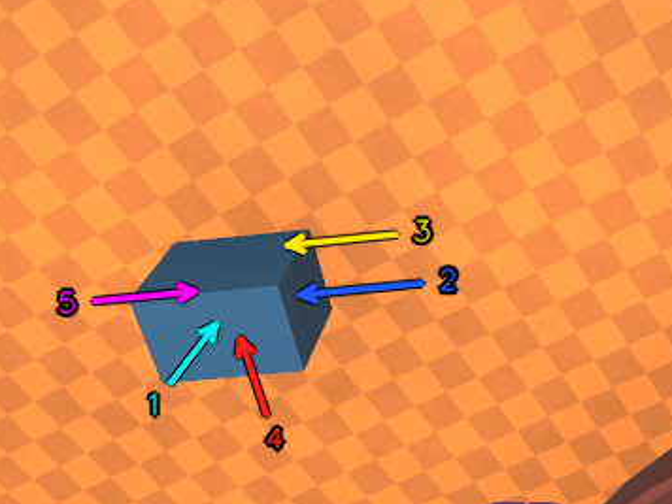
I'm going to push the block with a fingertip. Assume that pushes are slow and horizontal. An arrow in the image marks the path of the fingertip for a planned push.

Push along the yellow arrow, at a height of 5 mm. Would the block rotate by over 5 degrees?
Yes.

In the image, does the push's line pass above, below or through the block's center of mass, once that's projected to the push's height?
Above it

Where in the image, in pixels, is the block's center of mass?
(237, 304)

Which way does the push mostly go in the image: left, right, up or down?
left

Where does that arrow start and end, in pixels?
From (396, 234) to (287, 245)
